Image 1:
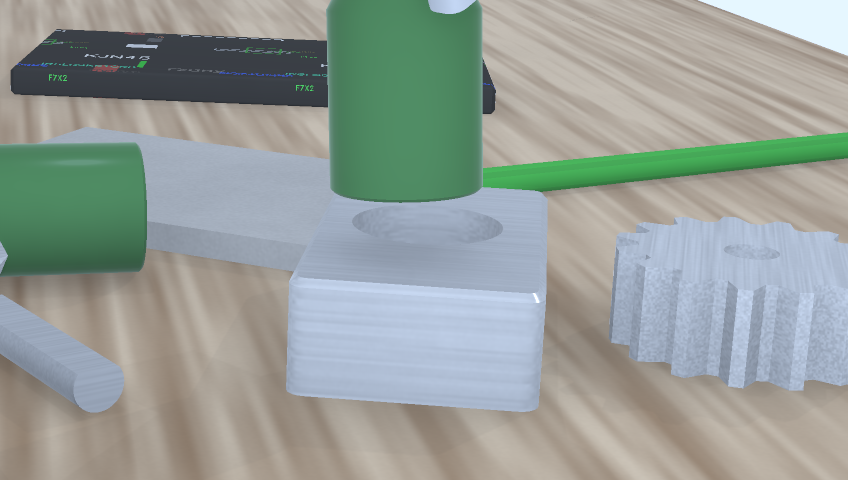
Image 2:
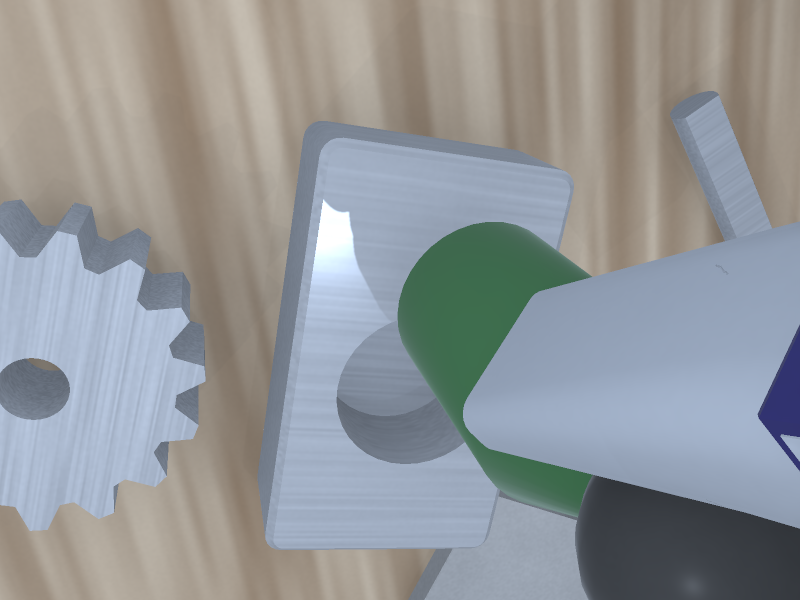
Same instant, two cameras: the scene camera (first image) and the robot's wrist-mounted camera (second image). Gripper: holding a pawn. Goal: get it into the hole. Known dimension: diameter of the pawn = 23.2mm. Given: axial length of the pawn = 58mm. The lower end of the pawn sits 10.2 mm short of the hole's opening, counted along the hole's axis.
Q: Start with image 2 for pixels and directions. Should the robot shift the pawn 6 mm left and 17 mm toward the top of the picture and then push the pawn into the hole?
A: Not yet. That move goes the wrong way. Tilt the pawn's rear end 3 degrees left and 4 degrees toward the top of the picture, pivoting on its leading end. Move the pawn 6 mm left and 17 mm toward the bottom of the picture. Then guide it straight in.
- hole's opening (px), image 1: (427, 224)
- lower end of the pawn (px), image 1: (406, 188)
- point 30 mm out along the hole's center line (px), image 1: (436, 41)
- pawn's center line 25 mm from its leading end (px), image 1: (404, 23)
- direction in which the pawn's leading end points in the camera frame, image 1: [0.01, 0.98, 0.21]
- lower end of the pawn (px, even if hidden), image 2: (480, 304)
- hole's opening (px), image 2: (418, 392)
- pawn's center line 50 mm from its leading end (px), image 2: (729, 569)
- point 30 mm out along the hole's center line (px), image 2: (486, 509)
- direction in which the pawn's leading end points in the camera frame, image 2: [-0.29, -0.40, 0.87]
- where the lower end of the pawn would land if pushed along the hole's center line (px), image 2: (456, 279)
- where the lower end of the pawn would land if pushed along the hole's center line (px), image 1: (403, 253)
